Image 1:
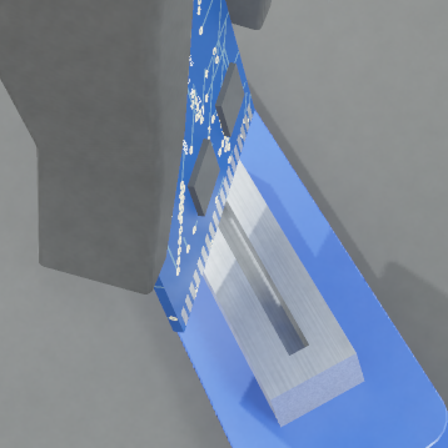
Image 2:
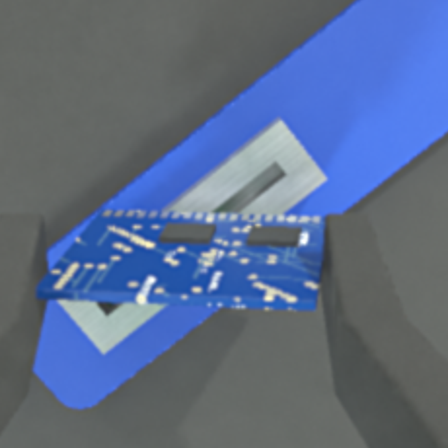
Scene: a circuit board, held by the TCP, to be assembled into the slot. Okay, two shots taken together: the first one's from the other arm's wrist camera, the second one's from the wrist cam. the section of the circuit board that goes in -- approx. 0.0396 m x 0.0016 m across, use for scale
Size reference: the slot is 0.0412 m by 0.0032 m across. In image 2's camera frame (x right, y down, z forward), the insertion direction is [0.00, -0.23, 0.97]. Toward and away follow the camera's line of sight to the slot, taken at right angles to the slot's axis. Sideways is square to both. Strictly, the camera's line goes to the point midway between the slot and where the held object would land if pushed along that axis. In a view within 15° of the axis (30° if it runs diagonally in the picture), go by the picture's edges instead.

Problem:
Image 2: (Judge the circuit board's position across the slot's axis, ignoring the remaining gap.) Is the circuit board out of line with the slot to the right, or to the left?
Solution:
right

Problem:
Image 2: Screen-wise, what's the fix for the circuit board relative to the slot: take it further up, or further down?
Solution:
Take it further down on the screen.

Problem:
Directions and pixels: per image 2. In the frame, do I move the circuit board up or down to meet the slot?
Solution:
down

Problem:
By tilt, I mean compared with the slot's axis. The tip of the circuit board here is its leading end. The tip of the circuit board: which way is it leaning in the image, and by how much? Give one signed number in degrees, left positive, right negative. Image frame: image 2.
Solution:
-7.9°

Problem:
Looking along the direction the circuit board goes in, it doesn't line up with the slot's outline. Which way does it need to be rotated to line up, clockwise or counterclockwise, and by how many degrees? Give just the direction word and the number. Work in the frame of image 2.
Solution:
counterclockwise 38.7

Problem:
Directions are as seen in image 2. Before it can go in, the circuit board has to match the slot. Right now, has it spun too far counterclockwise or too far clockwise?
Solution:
clockwise

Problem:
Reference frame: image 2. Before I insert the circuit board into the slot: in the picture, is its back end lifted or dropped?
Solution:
Dropped

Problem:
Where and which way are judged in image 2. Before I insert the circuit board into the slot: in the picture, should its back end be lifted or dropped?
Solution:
Lifted

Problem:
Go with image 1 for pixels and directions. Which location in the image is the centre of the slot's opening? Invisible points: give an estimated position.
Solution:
(245,254)

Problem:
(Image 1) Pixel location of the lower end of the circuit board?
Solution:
(217,214)

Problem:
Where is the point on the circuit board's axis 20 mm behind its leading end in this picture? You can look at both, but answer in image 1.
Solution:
(191,140)

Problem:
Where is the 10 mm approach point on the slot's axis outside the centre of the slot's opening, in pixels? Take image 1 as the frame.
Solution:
(230,212)

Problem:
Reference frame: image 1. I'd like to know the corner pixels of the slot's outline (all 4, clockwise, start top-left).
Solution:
(190,175), (208,167), (309,345), (289,355)

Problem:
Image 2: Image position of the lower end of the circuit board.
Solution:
(213,217)

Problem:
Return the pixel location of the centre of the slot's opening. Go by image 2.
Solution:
(190,240)

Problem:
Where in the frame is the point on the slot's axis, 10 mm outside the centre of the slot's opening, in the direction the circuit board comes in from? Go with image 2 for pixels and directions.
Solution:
(188,251)

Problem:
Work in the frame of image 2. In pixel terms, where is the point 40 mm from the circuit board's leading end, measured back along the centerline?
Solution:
(174,297)

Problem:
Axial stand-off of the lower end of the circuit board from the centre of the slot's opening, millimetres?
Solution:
4.1 mm

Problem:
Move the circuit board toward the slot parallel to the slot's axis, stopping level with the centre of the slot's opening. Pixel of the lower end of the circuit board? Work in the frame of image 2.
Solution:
(213,212)

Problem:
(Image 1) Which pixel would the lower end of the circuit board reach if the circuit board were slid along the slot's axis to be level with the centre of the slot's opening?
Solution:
(223,231)

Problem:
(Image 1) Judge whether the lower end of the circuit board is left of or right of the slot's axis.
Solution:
left

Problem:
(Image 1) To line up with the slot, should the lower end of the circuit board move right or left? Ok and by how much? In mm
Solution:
right, 1.9 mm

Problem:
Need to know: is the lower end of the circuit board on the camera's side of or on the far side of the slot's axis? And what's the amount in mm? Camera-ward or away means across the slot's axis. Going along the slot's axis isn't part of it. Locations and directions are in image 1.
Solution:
far side, 6.2 mm
